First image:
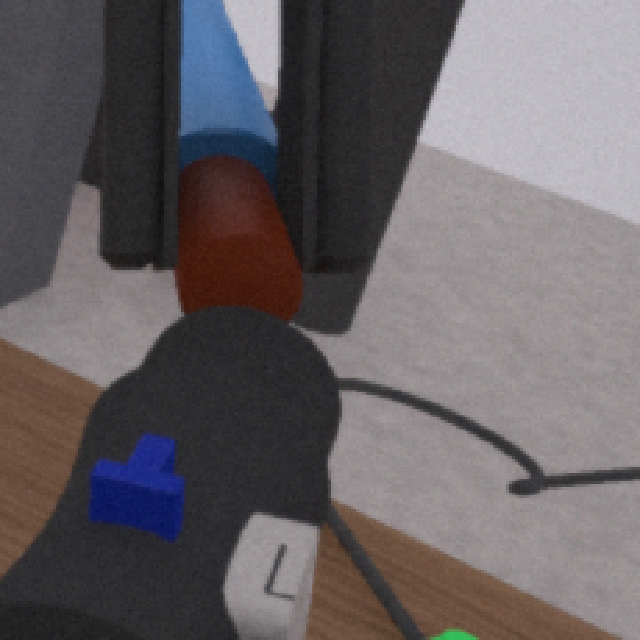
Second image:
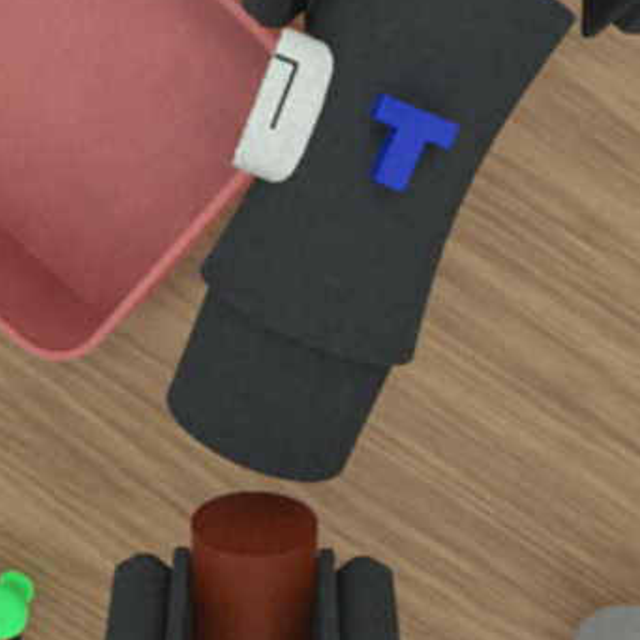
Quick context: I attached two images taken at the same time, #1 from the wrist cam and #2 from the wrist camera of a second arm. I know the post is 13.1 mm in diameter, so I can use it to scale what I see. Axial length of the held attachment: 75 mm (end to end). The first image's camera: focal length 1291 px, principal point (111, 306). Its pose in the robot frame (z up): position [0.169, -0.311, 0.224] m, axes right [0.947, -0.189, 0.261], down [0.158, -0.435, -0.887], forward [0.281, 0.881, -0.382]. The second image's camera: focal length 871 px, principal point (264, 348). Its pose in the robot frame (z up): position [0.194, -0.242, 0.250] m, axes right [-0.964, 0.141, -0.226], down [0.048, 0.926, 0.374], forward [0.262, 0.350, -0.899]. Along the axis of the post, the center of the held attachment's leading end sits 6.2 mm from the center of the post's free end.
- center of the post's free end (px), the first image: (240, 290)
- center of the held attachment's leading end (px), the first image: (240, 396)
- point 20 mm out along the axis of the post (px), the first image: (266, 390)
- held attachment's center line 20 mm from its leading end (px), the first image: (187, 504)
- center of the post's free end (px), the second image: (254, 521)
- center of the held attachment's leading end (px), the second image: (255, 429)
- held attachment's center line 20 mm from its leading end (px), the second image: (327, 264)
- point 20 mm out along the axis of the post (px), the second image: (257, 336)
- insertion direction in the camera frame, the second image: [-0.02, 0.94, 0.33]
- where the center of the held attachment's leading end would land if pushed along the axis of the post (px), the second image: (254, 480)
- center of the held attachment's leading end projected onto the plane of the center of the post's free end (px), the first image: (233, 365)
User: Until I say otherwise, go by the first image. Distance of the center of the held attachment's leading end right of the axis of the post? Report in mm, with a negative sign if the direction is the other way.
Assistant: -3
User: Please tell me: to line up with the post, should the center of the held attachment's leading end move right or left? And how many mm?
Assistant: 3 mm right
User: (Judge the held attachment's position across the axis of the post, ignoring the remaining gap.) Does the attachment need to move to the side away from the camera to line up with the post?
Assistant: No
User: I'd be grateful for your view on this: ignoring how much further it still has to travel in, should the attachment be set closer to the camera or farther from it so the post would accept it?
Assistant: closer
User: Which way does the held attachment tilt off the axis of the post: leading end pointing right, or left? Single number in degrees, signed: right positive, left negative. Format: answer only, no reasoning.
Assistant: 20
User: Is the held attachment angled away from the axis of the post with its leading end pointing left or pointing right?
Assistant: right
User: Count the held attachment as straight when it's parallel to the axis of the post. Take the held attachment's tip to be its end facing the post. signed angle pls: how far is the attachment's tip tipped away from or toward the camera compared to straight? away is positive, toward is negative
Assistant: +6°
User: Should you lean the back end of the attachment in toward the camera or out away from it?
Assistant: away
